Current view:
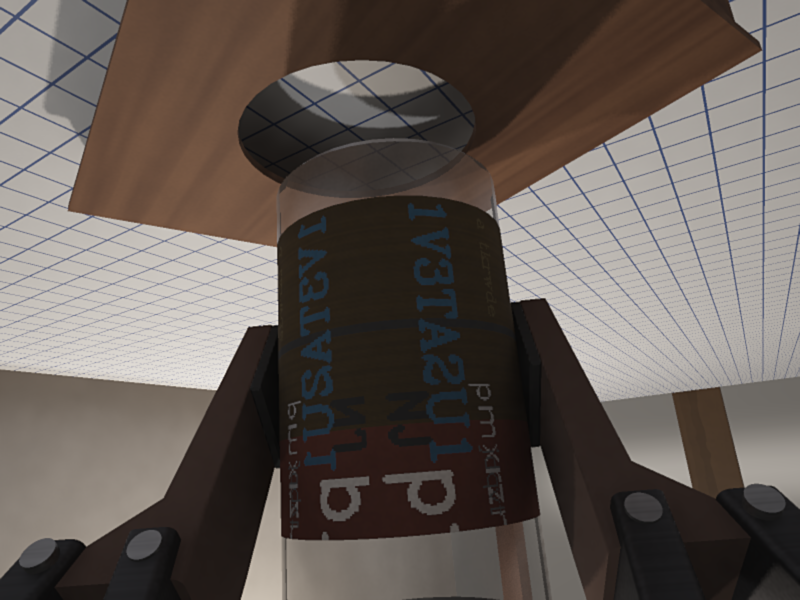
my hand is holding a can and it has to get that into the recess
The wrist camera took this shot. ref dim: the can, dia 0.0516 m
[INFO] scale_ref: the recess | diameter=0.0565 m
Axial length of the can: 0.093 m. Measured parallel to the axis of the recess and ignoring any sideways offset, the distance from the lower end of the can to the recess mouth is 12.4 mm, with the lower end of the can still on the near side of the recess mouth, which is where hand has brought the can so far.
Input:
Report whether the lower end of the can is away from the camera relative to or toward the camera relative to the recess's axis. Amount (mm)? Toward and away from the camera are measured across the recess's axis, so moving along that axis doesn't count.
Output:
away, 3.8 mm
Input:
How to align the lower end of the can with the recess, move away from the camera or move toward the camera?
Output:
toward
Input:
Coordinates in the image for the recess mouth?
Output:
x=359, y=142
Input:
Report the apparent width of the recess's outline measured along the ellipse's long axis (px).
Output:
238 px
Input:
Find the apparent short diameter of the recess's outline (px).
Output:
136 px
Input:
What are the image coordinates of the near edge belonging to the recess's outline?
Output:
x=350, y=60
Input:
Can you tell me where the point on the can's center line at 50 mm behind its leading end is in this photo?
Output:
x=401, y=402
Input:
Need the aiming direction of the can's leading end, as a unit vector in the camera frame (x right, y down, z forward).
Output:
[-0.08, -0.95, 0.29]
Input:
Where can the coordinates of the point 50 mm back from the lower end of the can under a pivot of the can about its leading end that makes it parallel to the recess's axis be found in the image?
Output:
x=401, y=402
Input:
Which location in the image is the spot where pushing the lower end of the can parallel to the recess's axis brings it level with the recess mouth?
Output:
x=382, y=150
